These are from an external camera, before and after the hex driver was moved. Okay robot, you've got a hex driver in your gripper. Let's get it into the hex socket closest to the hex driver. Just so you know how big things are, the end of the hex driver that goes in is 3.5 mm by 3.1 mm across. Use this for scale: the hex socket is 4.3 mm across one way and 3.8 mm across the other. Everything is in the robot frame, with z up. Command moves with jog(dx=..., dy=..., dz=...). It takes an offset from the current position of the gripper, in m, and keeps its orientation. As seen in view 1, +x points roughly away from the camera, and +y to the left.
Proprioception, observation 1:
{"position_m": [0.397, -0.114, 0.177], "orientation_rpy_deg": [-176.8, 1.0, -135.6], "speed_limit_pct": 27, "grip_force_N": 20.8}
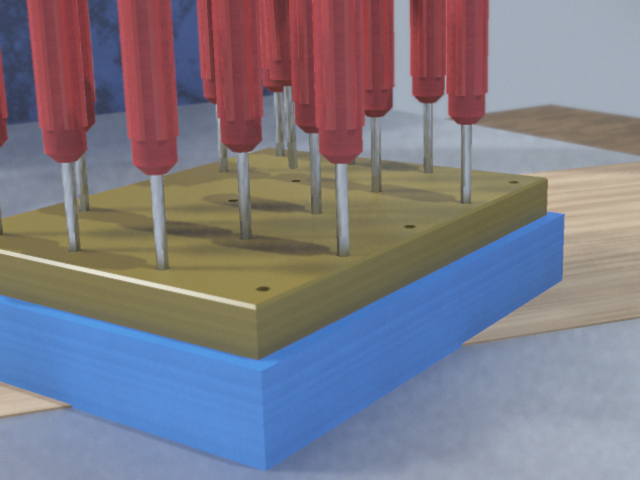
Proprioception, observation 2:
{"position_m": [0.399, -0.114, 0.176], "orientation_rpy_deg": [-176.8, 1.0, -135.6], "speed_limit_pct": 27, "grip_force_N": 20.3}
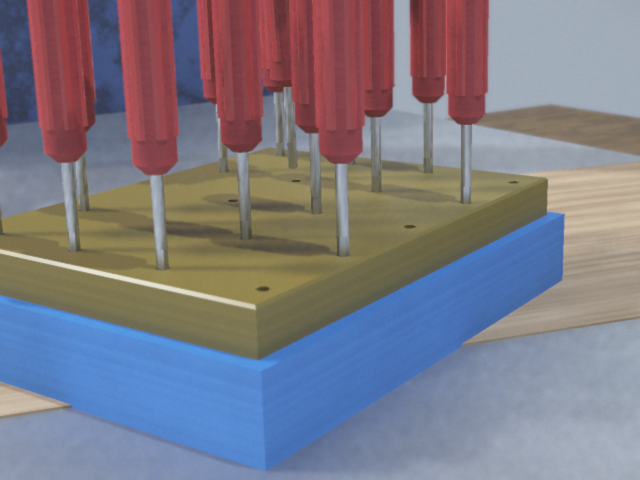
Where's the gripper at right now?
[0.399, -0.114, 0.176]
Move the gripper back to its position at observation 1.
jog(dx=-0.002, dy=0.000, dz=0.001)
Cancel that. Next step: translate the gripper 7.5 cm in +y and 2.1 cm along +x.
jog(dx=0.021, dy=0.075, dz=0.000)
